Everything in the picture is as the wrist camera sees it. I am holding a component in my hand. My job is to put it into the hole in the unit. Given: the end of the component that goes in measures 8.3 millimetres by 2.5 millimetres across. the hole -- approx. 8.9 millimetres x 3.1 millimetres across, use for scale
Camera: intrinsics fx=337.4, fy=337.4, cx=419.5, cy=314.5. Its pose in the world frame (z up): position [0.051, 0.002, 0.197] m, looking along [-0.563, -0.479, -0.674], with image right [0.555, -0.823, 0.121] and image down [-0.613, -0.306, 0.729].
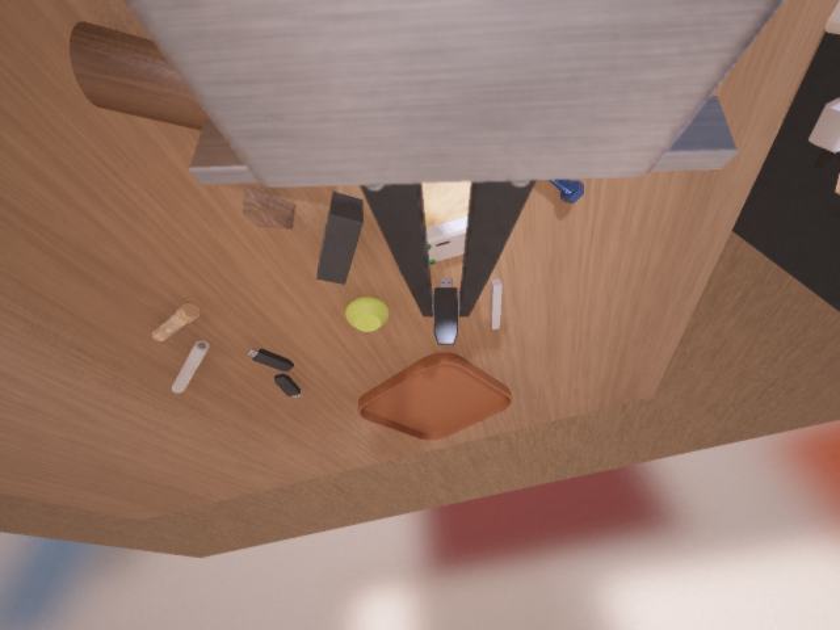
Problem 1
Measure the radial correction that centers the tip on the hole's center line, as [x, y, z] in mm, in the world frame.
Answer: [1.4, -3.7, -1.1]
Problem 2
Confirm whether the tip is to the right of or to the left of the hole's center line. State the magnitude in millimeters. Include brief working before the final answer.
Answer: Tip at (446,278), hole at (442,243)
Gap along the axis ≈ 23.1 mm
Pushed straight in, it lands at (437,243)
Its miss has a component of 5.6 px left
Scale that way ≈ 1.62 px/mm
Offset = 5.6 / 1.62 = 3.5 mm
Final answer: 3.5 mm left
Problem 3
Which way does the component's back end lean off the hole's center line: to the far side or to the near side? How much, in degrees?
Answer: 10° to the near side
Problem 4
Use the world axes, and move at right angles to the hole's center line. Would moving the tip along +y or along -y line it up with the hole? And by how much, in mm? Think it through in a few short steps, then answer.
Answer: Move right ≈ 3.5 mm, along [0.75, -0.66, 0.01]
Move to the far side ≈ 2.1 mm, along [-0.57, -0.65, -0.51]
y: 3.5 × -0.66 + 2.1 × -0.65 = -3.7 mm
Final answer: 3.7 mm -y
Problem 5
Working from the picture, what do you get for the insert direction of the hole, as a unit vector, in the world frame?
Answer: [0.34, 0.38, -0.86]
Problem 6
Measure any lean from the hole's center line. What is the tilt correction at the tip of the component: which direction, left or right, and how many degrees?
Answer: Left, 13°
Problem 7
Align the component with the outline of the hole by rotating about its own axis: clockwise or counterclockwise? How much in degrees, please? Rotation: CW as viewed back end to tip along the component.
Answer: Hard to tell from this view: probably between 22° clockwise and 23° counterclockwise. A closer look or another angle would help.
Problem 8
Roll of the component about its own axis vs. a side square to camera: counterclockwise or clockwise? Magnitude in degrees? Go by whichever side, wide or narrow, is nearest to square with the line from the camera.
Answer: Can't tell exactly from this view: somewhere between 32° clockwise and 13° counterclockwise. I'd look again from closer, or from another side.
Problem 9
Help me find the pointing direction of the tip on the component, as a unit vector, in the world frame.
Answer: [0.41, 0.11, -0.91]
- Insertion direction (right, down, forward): [-0.23, -0.95, 0.20]
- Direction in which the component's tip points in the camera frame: [0.03, -0.94, 0.33]
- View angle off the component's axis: 65°
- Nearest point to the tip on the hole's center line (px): (451,278)
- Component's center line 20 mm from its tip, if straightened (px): (454,309)
